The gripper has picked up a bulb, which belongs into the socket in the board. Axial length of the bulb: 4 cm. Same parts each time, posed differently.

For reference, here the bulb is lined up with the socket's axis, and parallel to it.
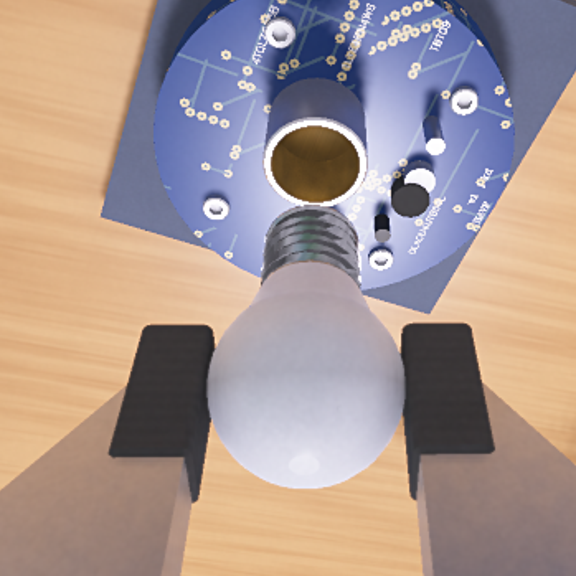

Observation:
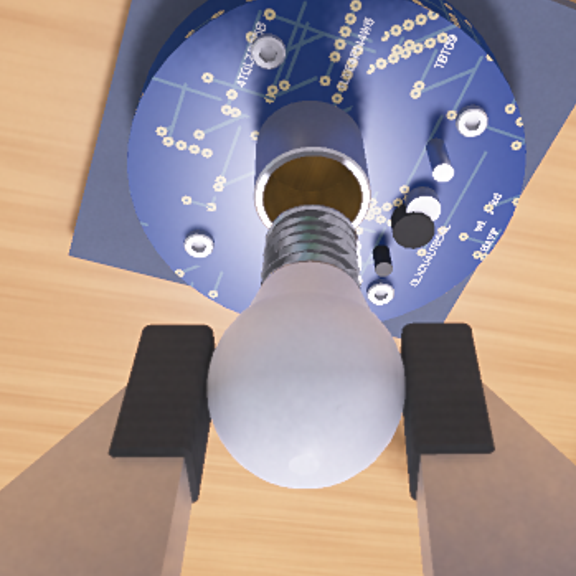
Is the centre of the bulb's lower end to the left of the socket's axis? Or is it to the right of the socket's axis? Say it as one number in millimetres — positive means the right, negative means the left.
-0.4

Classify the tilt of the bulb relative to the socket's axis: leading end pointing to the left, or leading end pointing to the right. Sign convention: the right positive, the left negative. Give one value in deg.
3

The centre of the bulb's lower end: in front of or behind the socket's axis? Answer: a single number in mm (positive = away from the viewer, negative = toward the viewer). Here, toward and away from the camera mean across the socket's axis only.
3.4

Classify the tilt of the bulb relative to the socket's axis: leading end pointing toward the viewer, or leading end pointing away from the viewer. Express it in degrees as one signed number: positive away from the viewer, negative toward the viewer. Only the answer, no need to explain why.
0
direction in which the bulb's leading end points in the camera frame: [-0.02, -0.60, 0.80]
